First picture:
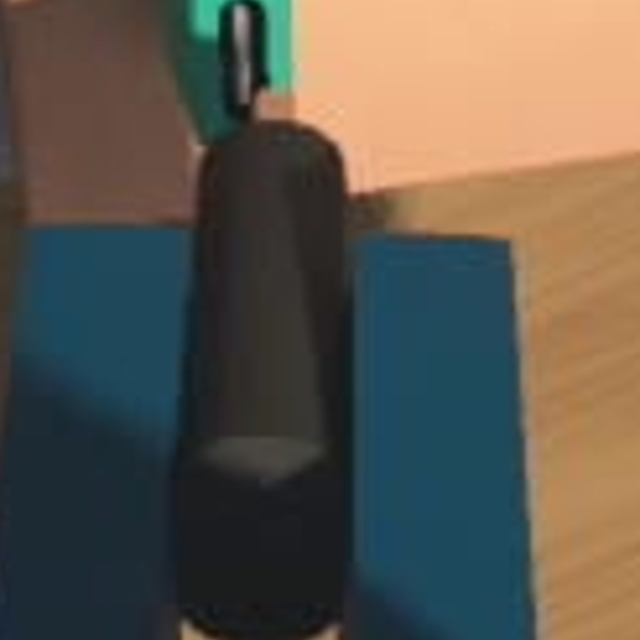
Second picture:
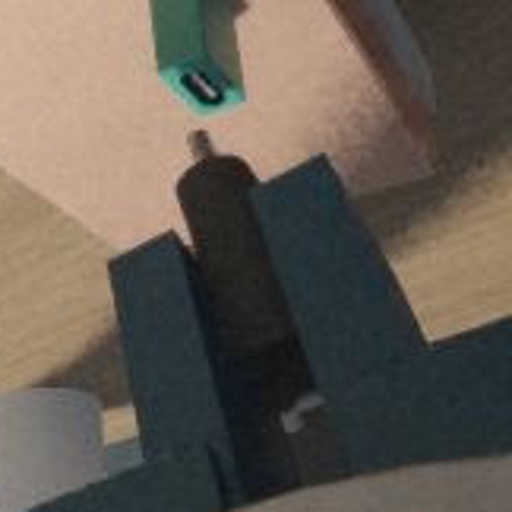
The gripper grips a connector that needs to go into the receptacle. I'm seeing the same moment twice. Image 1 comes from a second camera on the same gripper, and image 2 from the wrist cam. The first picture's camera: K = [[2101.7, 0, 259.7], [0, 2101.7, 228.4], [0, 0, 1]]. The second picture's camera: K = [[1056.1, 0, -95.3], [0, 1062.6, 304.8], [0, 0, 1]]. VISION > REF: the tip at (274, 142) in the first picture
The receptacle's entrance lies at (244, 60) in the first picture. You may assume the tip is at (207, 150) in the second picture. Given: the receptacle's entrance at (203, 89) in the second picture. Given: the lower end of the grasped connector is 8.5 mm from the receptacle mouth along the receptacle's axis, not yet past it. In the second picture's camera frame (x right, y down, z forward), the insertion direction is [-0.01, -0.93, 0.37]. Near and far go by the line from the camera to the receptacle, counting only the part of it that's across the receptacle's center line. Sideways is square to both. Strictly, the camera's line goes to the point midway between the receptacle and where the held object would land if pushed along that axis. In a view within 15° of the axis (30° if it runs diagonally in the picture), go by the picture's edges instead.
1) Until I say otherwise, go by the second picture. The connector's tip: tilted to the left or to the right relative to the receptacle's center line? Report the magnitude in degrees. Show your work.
Tip at (207, 150)
30 mm back along its center line: (291, 371)
If it were straight, that would be at (241, 407)
The difference has a component of 53.3 px to the right
At about 10.59 px/mm, that's 53.3 / 10.59 = 5.0 mm
Its back end leans asin(5.0 / 30) = 10° that way, so its tip points to the left
=> left, 10 degrees
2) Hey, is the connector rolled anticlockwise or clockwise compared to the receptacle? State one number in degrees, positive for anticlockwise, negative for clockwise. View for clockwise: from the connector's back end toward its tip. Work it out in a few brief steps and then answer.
Across its tip, its midline runs from (197, 155) to (218, 144)
Matched to the receptacle, that would run from (197, 155) to (217, 144)
So it's rolled about 2° clockwise
=> -2
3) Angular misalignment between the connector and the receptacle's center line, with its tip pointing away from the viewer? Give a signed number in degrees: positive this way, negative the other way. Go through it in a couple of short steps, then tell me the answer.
If it were straight, the connector would be seen about 61° from end-on
It's seen about 49° from end-on
Its back end leans 61 - 49 = 12° toward the viewer, so its tip points away from the viewer
=> 12
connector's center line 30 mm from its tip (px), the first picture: (260, 540)
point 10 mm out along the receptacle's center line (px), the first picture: (279, 138)
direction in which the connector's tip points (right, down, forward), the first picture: [0.03, -0.65, 0.76]
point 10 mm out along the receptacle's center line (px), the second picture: (212, 165)
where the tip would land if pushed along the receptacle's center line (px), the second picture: (199, 85)
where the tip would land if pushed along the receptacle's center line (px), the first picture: (245, 75)
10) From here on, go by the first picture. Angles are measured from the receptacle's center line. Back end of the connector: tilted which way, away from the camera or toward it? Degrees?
Away from the camera, 4°
